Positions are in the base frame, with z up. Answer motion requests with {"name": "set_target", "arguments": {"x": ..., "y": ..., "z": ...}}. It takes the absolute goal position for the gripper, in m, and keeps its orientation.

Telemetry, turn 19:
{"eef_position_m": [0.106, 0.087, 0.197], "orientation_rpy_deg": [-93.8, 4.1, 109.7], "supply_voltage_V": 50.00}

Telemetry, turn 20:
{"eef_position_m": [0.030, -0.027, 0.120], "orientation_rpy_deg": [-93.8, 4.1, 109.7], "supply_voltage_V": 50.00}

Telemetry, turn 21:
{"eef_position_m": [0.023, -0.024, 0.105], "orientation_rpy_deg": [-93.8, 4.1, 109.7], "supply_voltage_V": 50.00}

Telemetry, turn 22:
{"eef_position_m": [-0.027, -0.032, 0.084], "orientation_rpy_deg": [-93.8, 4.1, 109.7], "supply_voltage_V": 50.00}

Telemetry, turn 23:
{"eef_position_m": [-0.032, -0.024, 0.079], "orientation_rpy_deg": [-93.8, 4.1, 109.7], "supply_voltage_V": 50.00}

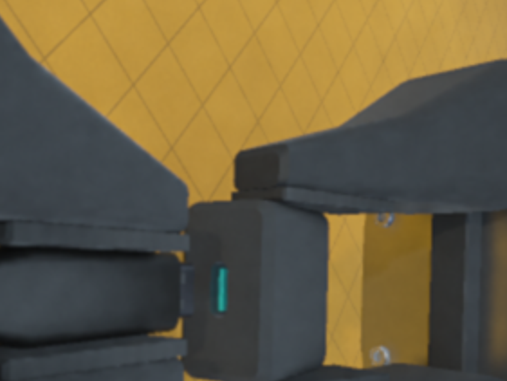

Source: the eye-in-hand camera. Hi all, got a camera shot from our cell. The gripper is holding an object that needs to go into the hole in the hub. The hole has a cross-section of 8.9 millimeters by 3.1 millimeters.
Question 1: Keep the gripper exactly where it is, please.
{"name": "set_target", "arguments": {"x": -0.032, "y": -0.024, "z": 0.079}}

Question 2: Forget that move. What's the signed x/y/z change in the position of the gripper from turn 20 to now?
[-0.062, 0.003, -0.041]
